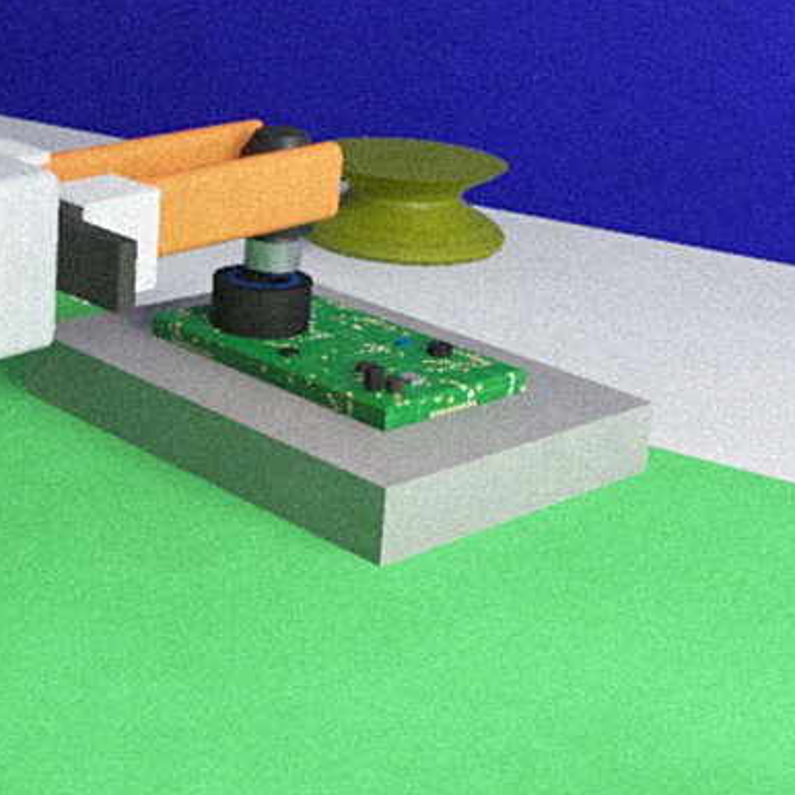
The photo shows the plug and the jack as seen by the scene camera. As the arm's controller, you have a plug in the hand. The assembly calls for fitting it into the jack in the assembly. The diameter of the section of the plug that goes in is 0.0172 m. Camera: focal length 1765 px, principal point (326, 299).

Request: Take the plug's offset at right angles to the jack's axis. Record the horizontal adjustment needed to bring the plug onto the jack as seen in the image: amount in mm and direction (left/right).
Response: 2 mm left
